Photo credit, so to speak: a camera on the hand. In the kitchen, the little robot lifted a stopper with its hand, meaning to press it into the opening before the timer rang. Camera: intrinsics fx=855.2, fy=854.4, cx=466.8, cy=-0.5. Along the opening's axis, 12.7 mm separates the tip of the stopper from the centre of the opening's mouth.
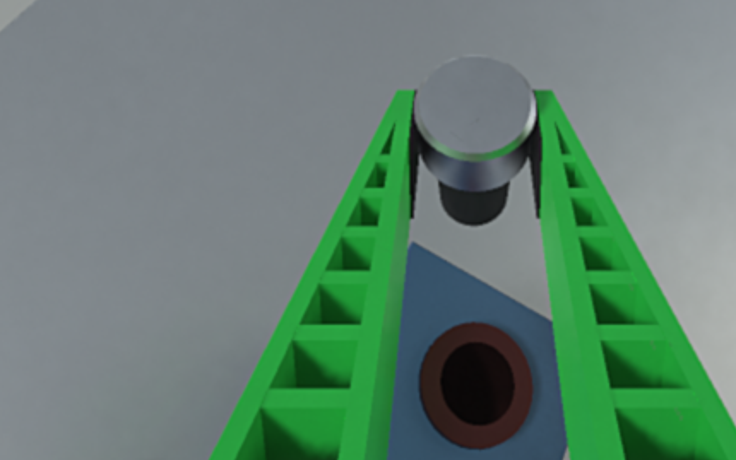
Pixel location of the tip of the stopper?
(473, 193)
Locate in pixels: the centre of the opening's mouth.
(477, 382)
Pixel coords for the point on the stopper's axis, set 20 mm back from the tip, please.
(474, 151)
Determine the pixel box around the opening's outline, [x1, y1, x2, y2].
[440, 341, 514, 426]
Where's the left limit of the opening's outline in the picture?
(440, 380)
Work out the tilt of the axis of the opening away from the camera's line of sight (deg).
20°
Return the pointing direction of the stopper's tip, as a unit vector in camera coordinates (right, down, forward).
[0.00, 0.60, 0.80]
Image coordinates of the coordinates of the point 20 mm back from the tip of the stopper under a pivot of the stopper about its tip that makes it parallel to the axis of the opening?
(504, 157)
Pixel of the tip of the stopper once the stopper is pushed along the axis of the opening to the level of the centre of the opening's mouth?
(457, 213)
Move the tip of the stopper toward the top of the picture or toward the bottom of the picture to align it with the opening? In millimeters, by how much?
down, 35.4 mm
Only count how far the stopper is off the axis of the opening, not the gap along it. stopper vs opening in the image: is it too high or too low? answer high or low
high
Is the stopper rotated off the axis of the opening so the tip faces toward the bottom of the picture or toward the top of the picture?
down
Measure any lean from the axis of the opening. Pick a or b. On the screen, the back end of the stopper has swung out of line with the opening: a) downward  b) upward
b
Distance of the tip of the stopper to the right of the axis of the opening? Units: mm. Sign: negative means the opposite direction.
-4.7
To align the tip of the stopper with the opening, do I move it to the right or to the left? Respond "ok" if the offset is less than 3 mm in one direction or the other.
right
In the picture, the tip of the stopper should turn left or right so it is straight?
left
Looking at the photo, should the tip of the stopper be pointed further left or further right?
It should be pointed further left.
